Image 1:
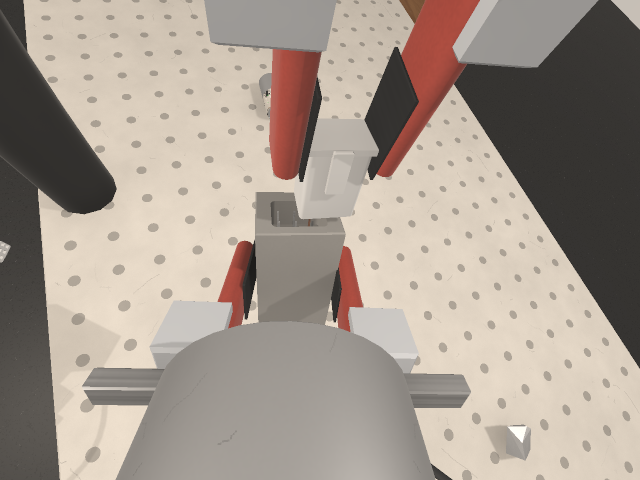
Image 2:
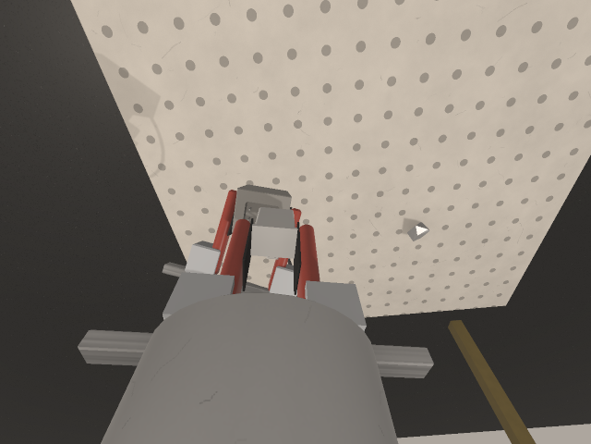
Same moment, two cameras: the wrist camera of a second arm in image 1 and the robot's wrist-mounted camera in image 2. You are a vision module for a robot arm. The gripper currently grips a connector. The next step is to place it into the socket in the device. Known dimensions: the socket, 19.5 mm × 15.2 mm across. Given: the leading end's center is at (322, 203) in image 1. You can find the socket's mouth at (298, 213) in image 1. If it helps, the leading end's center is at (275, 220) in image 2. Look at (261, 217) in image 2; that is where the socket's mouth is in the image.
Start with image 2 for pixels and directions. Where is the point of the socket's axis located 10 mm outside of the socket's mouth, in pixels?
(260, 220)
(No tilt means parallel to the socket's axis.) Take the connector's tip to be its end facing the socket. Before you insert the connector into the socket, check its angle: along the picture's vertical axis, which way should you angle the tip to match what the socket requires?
Down
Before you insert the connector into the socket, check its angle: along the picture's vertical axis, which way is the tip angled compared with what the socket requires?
Up
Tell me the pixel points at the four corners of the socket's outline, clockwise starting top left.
(245, 201), (280, 206), (276, 232), (242, 227)
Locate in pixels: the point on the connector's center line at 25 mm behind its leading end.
(274, 239)
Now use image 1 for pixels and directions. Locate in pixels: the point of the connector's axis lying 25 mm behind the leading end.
(335, 143)
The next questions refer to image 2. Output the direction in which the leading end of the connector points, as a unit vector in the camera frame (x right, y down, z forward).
[-0.04, -0.36, 0.93]
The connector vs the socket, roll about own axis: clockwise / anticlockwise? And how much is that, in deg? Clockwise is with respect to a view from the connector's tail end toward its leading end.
anticlockwise, 4°
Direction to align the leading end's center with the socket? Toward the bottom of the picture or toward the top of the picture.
up
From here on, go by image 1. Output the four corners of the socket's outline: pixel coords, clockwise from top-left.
(270, 201), (321, 201), (328, 226), (271, 226)
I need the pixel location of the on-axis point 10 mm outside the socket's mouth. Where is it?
(300, 189)
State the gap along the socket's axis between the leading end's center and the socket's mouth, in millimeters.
5 mm
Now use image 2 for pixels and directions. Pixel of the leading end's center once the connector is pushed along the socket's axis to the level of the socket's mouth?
(275, 219)
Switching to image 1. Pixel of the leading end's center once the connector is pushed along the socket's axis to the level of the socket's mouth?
(320, 213)
